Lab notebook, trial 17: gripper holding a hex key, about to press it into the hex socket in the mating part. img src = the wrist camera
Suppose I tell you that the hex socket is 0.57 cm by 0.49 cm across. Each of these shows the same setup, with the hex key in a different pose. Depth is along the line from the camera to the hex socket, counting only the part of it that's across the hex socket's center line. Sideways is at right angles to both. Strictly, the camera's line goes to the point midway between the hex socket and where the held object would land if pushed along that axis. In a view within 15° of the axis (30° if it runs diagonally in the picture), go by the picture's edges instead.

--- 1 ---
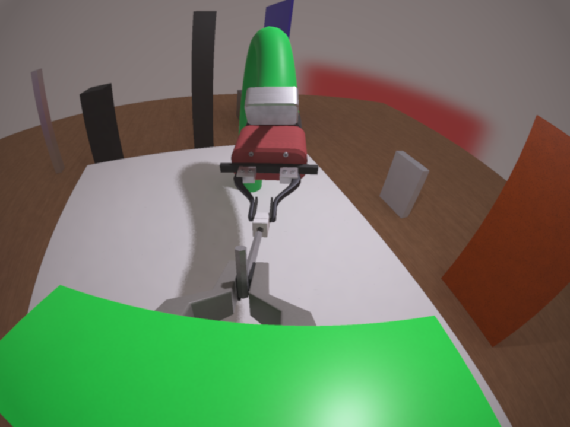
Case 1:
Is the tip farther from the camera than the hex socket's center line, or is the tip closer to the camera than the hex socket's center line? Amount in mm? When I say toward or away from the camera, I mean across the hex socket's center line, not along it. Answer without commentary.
0.0 mm
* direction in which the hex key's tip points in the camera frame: [0.02, -0.31, 0.95]
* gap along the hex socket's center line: 7.3 mm

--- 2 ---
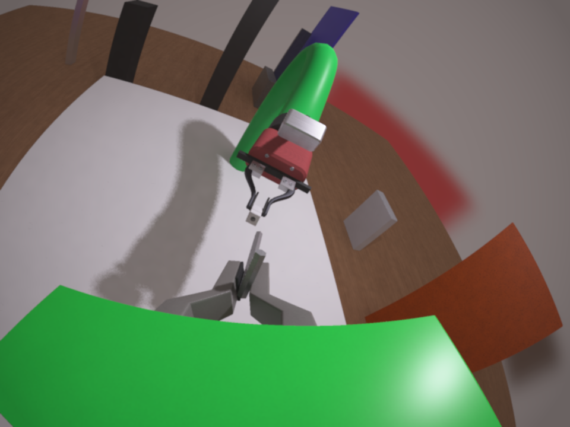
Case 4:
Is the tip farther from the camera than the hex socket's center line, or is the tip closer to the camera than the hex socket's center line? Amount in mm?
closer, 17.5 mm
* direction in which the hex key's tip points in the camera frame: [0.02, -0.31, 0.95]
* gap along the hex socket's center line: 60.1 mm

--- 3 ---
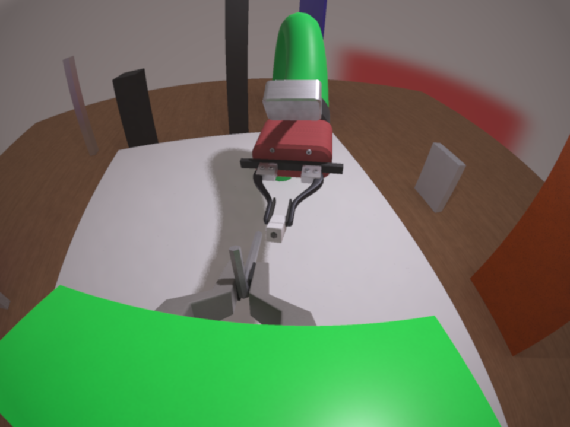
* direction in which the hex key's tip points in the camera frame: [0.02, -0.31, 0.95]
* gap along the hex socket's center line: 0.5 mm

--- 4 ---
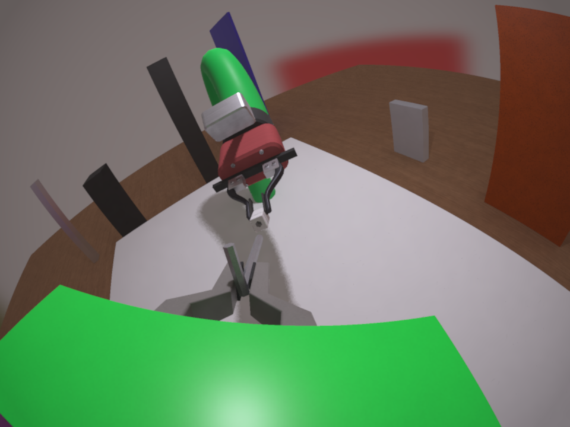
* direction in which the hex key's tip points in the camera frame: [0.03, -0.25, 0.97]
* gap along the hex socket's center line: 23.9 mm

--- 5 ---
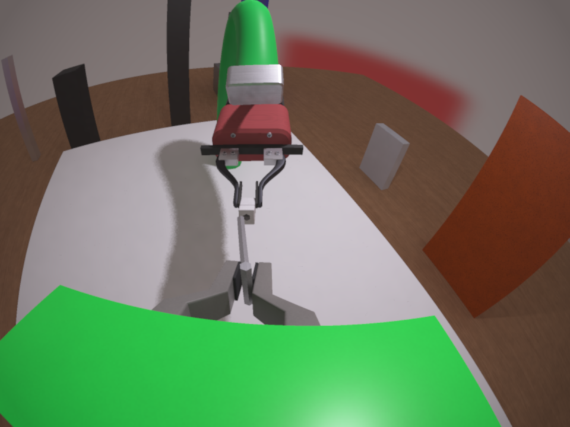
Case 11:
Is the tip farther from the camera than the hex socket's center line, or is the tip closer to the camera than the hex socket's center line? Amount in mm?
closer, 1.7 mm
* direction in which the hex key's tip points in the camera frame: [-0.19, -0.54, 0.82]
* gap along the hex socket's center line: 6.4 mm

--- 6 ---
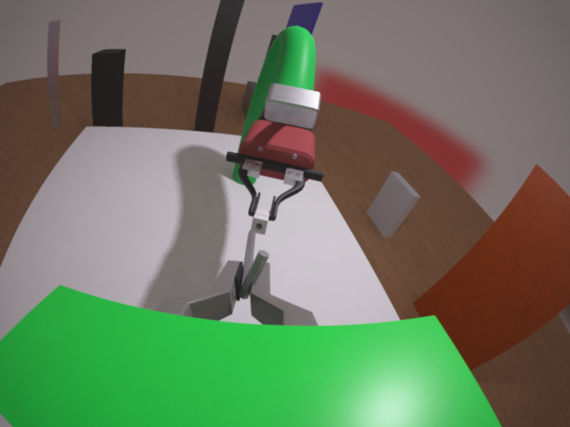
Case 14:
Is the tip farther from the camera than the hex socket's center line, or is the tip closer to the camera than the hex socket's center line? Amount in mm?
farther, 3.0 mm
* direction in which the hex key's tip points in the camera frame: [-0.07, -0.33, 0.94]
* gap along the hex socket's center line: 7.6 mm

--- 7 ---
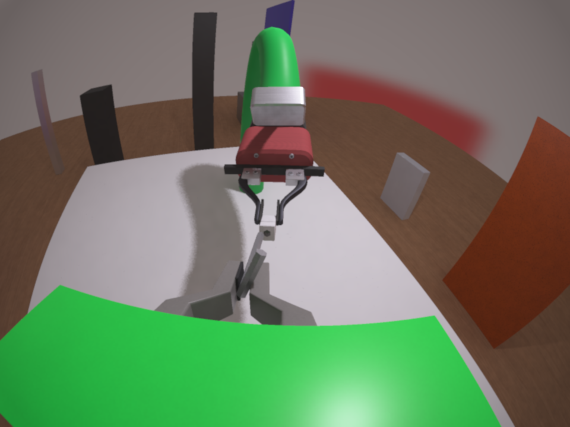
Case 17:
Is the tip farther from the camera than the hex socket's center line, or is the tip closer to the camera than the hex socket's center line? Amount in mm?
farther, 1.2 mm
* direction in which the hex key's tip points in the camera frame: [0.04, -0.29, 0.96]
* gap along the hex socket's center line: 2.3 mm

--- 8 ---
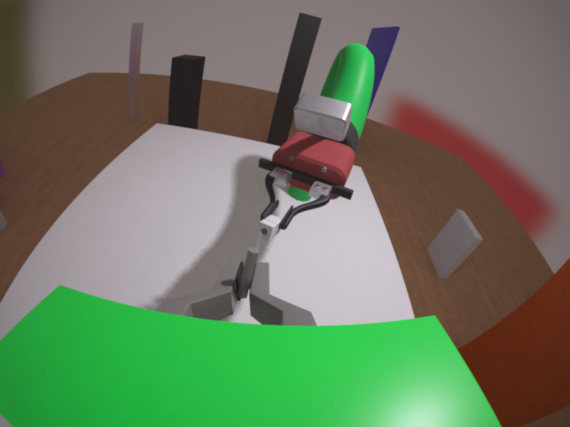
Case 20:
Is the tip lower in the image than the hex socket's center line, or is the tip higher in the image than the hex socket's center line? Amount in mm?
lower, 0.6 mm
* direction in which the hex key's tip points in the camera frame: [0.02, -0.31, 0.95]
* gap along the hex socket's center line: 4.7 mm
